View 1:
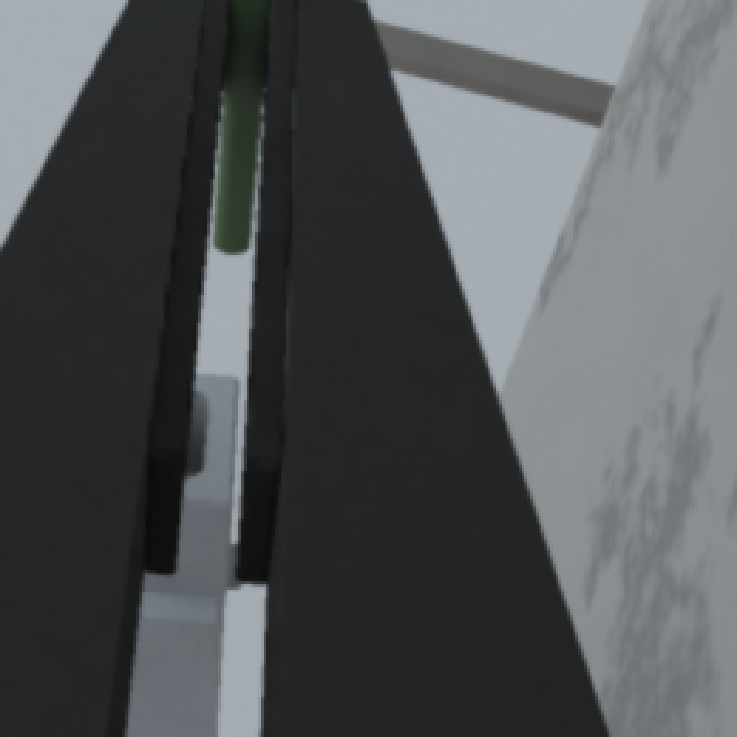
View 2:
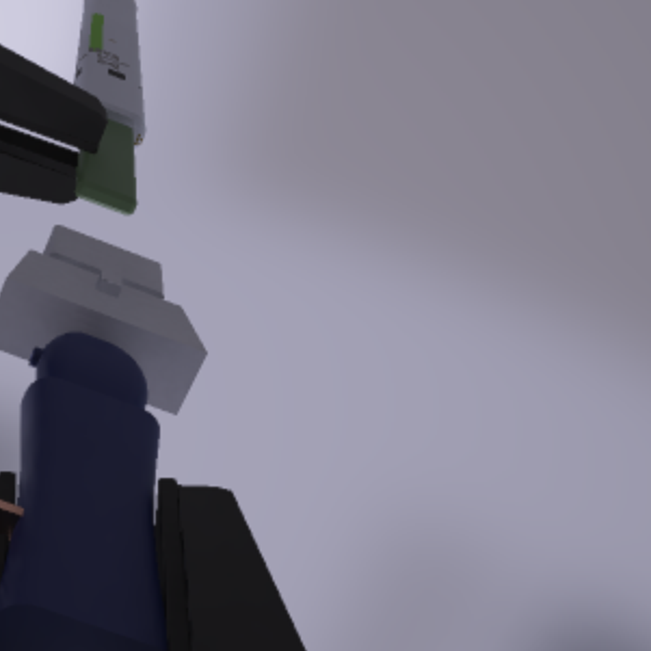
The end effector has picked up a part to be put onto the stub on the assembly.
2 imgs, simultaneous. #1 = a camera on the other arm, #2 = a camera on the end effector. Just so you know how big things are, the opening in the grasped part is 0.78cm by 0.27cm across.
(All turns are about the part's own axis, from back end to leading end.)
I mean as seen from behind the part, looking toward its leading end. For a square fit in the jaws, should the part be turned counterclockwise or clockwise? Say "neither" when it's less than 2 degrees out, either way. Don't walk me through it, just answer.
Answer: Counterclockwise
